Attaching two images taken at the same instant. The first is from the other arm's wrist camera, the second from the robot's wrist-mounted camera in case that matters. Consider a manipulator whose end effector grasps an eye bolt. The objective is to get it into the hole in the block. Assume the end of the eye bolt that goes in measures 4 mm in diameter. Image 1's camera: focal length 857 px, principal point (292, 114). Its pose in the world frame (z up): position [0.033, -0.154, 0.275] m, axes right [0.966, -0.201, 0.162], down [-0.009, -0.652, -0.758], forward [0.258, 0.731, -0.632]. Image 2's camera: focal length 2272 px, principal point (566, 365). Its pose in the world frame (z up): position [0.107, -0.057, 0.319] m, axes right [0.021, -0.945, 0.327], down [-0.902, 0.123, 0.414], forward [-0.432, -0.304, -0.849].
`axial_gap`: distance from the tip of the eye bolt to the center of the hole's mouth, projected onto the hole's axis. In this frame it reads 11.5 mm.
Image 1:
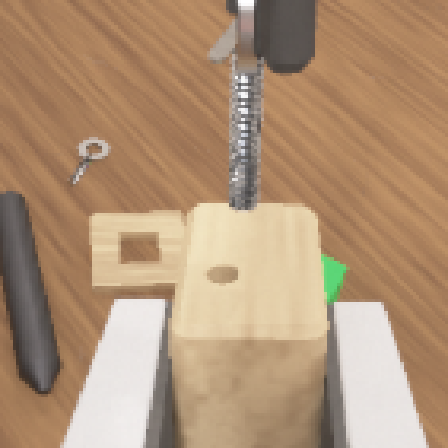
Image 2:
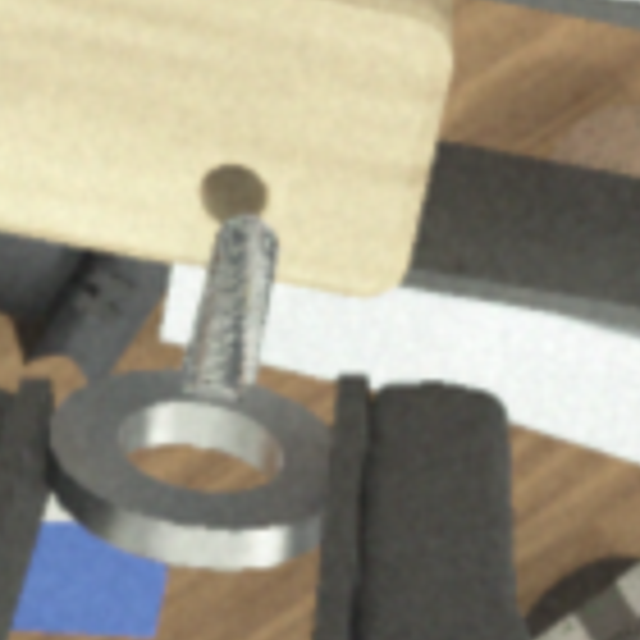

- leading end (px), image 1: (242, 204)
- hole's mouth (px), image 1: (222, 273)
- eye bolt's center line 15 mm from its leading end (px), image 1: (246, 95)
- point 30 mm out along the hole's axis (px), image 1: (224, 64)
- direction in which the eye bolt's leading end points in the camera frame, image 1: [-0.05, 0.92, 0.40]
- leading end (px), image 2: (247, 244)
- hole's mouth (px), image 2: (232, 196)
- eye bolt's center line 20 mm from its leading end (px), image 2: (210, 411)
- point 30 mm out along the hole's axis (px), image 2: (182, 438)
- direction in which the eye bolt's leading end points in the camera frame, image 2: [-0.03, -0.47, 0.88]
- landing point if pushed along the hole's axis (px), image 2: (262, 164)
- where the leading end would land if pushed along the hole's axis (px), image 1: (241, 280)

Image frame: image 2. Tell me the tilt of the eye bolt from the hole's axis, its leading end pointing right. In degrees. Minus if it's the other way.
1

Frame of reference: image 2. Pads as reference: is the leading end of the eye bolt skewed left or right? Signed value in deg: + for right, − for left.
1

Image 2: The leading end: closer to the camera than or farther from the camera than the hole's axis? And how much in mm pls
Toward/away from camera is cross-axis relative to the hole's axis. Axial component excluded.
3 mm closer

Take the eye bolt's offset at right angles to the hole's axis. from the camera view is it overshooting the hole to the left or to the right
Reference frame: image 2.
to the right

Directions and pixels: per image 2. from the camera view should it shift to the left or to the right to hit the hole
to the left

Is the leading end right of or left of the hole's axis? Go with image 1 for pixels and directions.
right

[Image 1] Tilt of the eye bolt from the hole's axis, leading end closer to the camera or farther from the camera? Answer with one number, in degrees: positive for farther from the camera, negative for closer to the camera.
-1
